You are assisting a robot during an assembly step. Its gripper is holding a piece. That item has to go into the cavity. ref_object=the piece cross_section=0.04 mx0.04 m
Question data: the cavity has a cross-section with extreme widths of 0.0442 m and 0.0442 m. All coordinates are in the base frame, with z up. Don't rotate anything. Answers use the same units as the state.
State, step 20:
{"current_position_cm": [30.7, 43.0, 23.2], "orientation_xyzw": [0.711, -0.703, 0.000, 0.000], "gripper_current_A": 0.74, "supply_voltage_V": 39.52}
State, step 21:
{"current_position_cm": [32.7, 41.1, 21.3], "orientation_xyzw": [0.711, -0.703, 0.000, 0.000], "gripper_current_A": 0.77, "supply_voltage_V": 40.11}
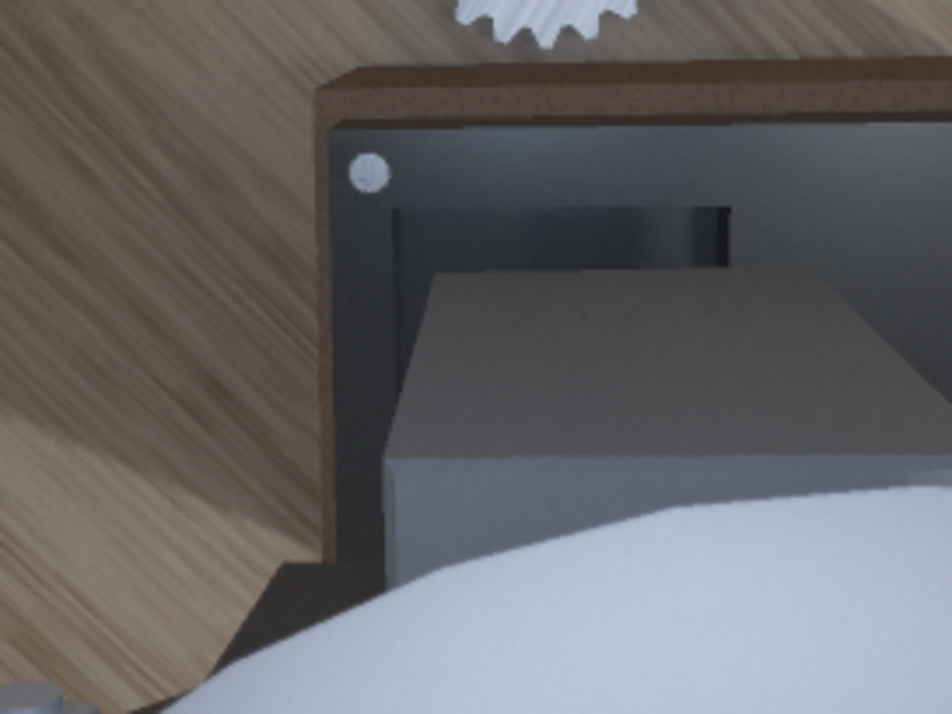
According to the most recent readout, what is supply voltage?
40.11 V
